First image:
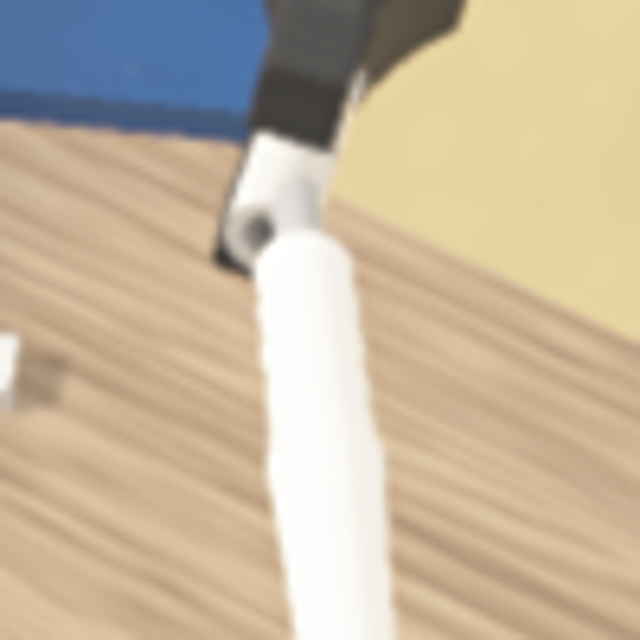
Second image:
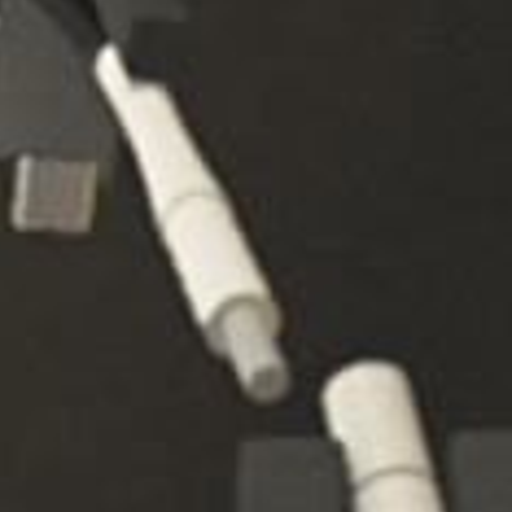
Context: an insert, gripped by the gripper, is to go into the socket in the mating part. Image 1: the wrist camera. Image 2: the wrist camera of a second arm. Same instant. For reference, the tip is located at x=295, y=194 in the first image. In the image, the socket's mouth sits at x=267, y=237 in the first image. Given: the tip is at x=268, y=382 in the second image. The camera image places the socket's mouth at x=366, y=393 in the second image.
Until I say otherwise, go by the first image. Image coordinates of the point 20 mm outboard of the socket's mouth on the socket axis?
x=211, y=402
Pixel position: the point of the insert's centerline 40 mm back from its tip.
x=336, y=552
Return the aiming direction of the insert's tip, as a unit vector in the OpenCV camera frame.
[-0.05, -0.62, 0.78]
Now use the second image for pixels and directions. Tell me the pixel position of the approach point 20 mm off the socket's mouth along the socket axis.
x=325, y=237
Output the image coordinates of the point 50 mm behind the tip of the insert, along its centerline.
x=164, y=149
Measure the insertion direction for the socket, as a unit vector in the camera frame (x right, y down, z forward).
[0.18, 0.65, -0.74]
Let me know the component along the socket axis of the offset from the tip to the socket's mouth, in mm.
4 mm
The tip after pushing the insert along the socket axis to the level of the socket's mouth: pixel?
x=274, y=415
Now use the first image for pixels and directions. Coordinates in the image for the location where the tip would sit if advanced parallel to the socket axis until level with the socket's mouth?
x=305, y=165
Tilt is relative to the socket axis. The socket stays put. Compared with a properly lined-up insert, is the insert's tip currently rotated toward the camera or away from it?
The tip is rotated 7° away from the camera.
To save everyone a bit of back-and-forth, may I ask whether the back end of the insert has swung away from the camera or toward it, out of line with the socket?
Toward
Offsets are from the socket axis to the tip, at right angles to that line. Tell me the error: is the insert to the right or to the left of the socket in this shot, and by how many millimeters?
To the right, 1 millimeter
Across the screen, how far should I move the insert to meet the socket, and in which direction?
1 mm to the left
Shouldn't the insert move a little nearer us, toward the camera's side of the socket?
No
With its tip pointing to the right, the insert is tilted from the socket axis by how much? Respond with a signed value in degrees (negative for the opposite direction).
-14
